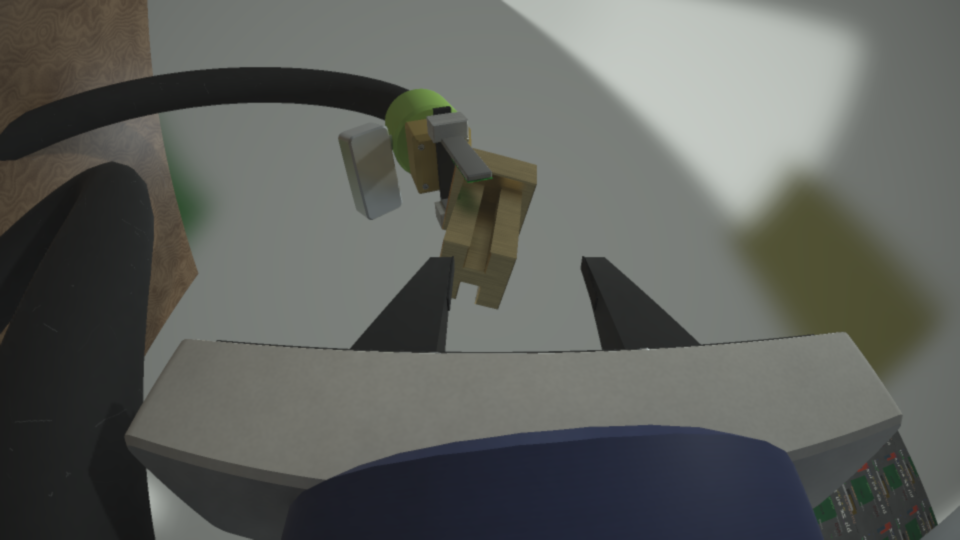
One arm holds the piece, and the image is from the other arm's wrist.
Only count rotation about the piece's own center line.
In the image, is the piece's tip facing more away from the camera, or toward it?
toward

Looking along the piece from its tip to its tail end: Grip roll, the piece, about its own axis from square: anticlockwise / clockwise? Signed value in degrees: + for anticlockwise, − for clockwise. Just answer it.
-15

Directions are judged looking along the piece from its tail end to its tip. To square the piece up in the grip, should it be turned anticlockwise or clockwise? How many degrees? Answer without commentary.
clockwise, 15°
